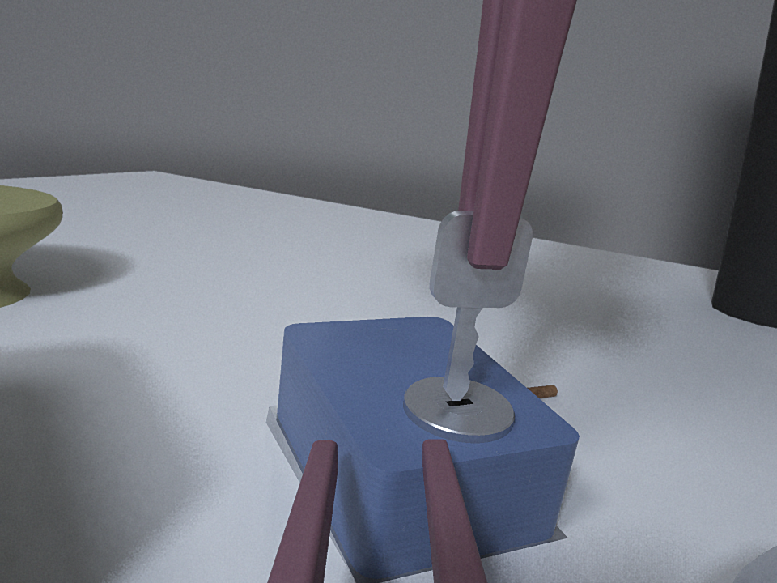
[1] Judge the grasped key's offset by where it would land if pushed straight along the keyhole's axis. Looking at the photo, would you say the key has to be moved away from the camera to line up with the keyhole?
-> Yes

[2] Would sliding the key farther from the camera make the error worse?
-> No

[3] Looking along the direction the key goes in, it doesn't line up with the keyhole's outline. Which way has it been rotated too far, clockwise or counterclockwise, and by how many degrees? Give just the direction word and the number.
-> clockwise 8

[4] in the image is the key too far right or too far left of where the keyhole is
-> too far left
